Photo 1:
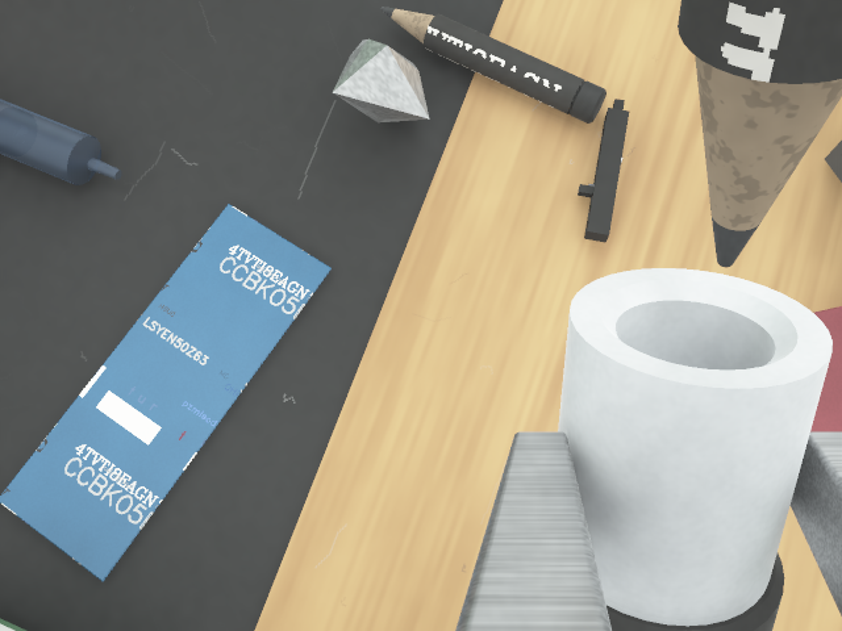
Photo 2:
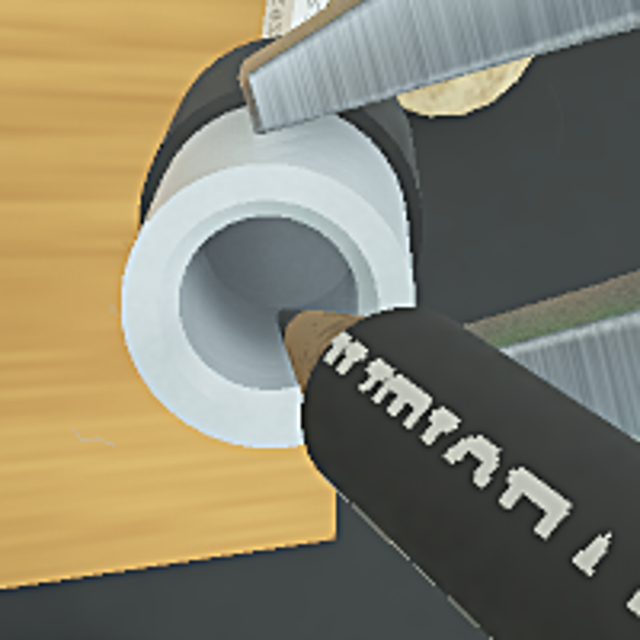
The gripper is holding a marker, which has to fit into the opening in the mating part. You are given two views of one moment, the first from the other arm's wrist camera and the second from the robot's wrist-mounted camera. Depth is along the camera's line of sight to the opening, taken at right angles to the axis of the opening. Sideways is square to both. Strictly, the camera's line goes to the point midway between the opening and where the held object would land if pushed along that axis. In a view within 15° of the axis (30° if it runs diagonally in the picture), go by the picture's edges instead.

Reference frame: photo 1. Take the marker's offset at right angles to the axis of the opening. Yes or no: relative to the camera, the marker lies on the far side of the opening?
No
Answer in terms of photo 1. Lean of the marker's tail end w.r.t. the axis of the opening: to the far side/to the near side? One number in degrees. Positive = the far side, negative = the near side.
-21
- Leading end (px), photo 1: [725, 261]
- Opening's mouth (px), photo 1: [696, 320]
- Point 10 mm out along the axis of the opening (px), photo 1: [714, 220]
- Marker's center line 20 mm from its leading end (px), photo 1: [774, 57]
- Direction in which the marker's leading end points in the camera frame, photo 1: [0.10, 0.66, 0.74]
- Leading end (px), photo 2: [284, 316]
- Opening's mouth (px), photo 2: [267, 309]
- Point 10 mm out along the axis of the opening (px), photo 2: [262, 346]
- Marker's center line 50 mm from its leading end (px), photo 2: [592, 562]
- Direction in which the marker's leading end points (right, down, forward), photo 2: [-0.35, -0.34, 0.88]
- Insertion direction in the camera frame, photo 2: [0.02, -0.35, 0.94]
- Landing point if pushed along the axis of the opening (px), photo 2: [287, 293]
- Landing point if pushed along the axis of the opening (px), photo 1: [712, 330]
